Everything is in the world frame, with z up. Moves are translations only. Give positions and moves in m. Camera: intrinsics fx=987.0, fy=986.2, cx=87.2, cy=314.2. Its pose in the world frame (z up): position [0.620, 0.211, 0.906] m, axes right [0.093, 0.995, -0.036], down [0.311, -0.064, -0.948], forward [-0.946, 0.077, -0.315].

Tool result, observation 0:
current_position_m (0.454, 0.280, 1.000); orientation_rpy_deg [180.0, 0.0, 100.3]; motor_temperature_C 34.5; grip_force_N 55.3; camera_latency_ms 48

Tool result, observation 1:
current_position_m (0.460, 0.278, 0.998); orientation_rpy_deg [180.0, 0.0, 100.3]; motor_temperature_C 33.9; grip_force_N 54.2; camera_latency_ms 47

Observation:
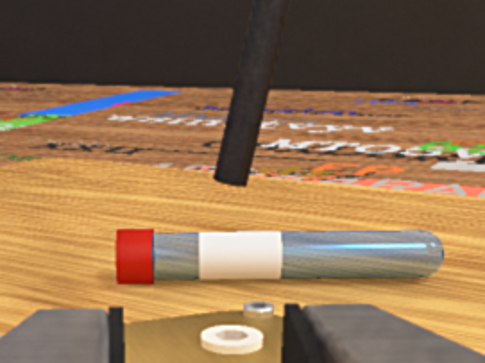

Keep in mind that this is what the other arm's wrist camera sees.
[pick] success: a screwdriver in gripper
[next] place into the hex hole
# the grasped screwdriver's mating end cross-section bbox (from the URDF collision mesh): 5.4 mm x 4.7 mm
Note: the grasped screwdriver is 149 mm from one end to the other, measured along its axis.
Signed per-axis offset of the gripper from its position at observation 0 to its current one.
(0.006, -0.002, -0.002)
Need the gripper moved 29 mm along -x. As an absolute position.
(0.431, 0.278, 0.998)
